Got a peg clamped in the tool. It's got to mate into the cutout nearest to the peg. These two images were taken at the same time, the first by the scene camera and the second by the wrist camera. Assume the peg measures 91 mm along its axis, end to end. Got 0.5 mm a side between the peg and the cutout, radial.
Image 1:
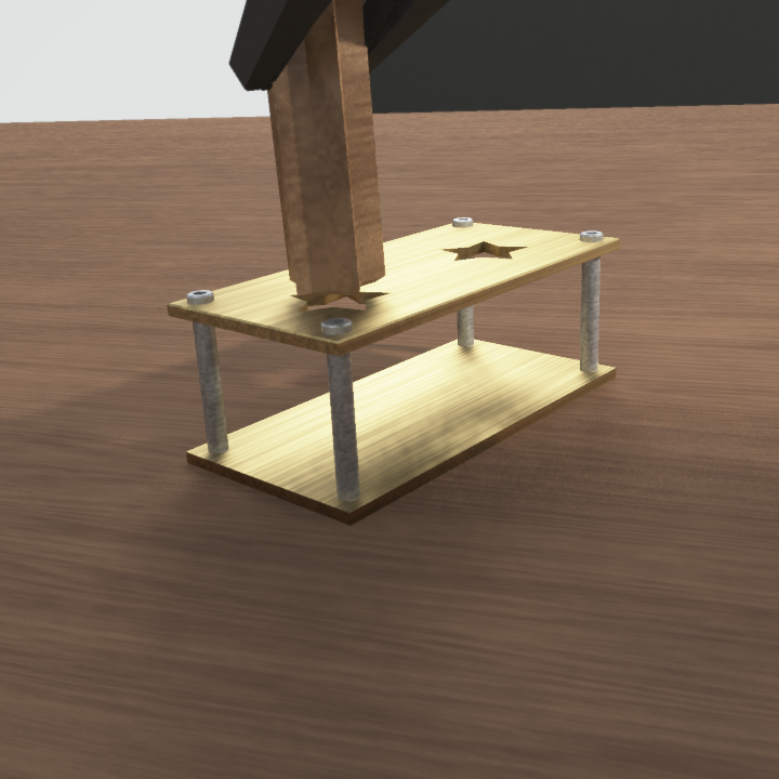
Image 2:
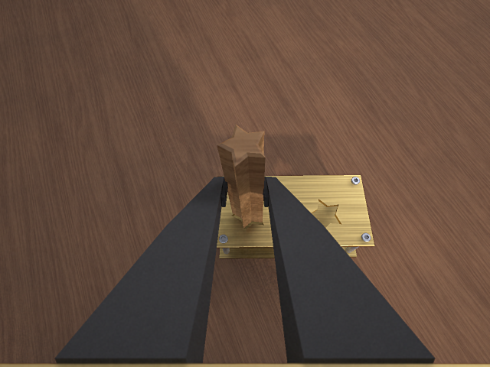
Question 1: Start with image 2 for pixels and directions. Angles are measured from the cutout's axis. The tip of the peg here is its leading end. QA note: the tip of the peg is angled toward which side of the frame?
Right
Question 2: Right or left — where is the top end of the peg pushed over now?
It is pushed over to the left.
